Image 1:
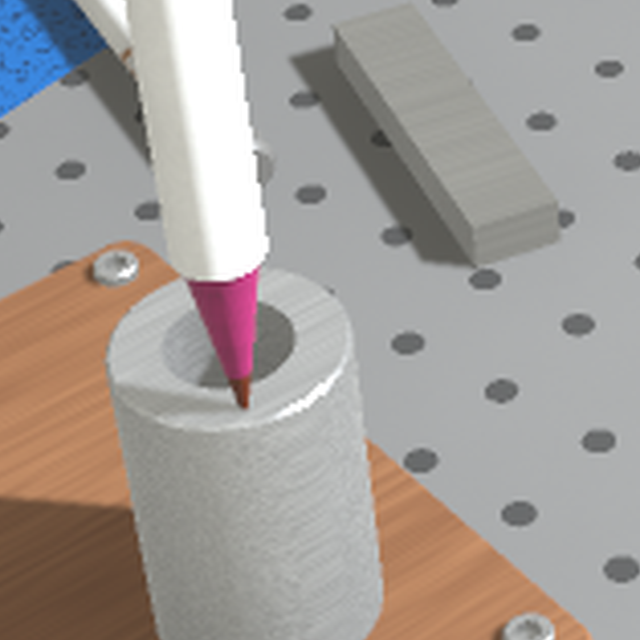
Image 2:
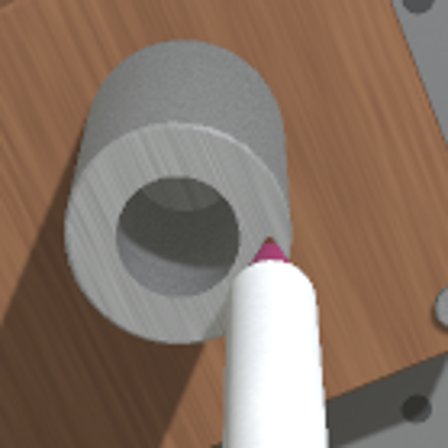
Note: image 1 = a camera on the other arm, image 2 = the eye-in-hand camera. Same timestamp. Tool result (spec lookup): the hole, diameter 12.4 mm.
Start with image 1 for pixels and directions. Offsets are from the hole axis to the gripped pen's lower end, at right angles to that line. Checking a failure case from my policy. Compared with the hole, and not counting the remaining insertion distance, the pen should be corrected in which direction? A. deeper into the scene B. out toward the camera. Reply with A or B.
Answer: A

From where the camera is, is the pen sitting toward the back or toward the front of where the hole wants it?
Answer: front
